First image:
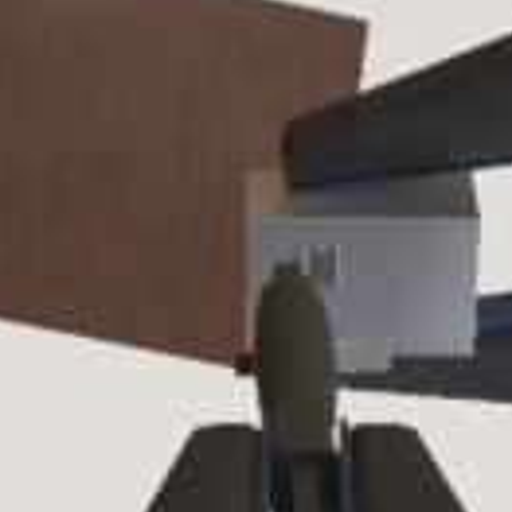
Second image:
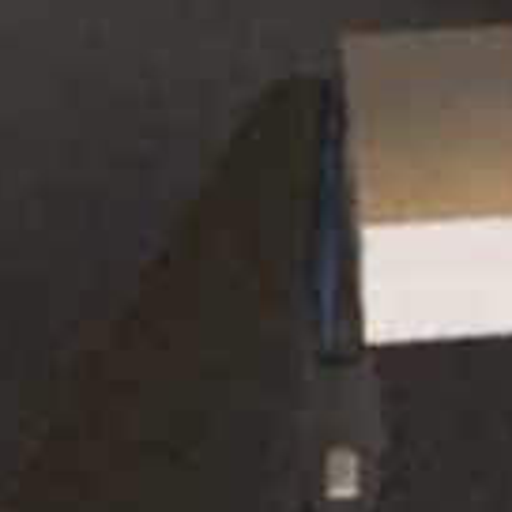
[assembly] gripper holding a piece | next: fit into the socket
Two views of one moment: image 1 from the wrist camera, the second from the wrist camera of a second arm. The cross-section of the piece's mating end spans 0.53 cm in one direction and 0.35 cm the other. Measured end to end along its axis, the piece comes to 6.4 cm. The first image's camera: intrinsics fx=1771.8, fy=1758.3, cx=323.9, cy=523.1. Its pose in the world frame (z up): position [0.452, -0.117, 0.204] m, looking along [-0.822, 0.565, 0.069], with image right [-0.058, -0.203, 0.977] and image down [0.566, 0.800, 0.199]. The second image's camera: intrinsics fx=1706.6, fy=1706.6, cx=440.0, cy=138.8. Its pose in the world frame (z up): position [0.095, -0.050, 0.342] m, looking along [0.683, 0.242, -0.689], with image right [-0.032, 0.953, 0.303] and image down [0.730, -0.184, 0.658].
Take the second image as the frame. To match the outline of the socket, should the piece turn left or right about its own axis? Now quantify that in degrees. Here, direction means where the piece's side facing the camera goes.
right, 3°
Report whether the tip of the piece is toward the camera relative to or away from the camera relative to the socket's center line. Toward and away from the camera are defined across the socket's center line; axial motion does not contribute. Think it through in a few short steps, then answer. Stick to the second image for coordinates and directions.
The second image: tip at (335, 310), socket at (415, 200)
The first image: tip at (287, 278), socket at (320, 268)
Let g be the gap along the axis, d the offset away from the second image's camera, and s the offset to the right in the second image
s ≈ -9.6 mm
In the second image it looks 13.4 mm out along the axis: 0.76 g - 0.65 d - 0.02 s = 13.4
In the first image it looks -4.2 mm across the axis (right is positive): -1.0 d + 0.03 s = -4.2
Solving: g = 20.7 mm, d = 3.9 mm
Answer: away
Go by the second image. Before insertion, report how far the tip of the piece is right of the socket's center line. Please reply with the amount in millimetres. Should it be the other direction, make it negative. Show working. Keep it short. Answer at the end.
Tip at (335, 310), socket at (415, 200)
Gap along the axis ≈ 20.8 mm
Pushed straight in, it lands at (330, 179)
Its miss has a component of 84.6 px left
Scale that way ≈ 8.83 px/mm
Offset = 84.6 / 8.83 = 9.6 mm
Answer: -9.6
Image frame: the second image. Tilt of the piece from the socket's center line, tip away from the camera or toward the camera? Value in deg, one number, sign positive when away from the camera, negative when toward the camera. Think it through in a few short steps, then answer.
Tip at (335, 310)
30 mm back along its center line: (342, 478)
If it were straight, that would be at (342, 472)
The difference has a component of 6.5 px toward the camera
At about 5.89 px/mm, that's 6.5 / 5.89 = 1.1 mm
Its back end leans asin(1.1 / 30) = 2° that way, so its tip points away from the camera
Answer: 2
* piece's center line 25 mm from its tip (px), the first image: (296, 379)
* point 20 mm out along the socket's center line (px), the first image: (323, 339)
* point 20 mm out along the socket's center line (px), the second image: (415, 326)
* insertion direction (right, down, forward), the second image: [0.01, -0.78, -0.63]
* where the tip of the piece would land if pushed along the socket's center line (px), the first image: (287, 206)
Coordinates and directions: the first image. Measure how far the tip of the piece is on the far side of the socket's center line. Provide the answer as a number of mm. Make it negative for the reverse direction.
-9.4
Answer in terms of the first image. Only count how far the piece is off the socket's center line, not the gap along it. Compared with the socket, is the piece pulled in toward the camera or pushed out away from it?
Pulled in
